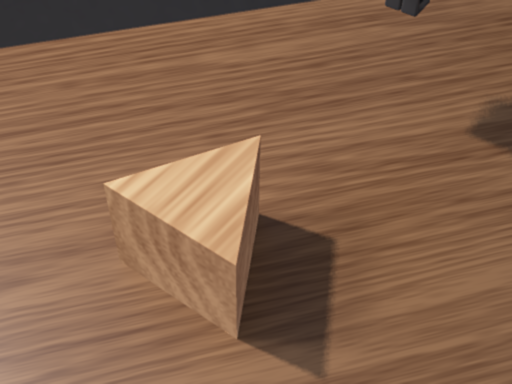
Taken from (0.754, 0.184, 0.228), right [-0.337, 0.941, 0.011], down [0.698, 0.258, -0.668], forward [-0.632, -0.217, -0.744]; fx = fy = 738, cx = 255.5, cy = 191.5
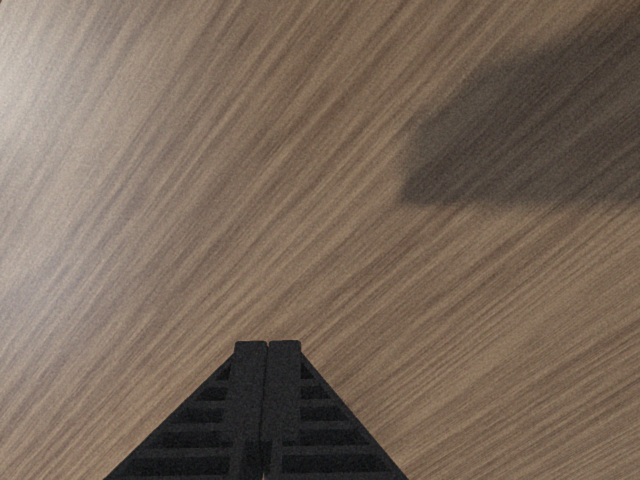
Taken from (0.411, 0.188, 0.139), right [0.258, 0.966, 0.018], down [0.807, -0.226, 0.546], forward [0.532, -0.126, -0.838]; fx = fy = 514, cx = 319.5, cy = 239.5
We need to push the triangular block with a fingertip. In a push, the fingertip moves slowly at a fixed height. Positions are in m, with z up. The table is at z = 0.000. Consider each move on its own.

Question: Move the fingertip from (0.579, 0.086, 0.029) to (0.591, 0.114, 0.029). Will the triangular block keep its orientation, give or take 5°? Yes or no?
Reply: No

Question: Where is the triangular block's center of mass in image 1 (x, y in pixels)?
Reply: (202, 232)

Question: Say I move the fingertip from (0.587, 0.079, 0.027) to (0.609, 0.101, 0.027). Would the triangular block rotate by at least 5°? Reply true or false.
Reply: true
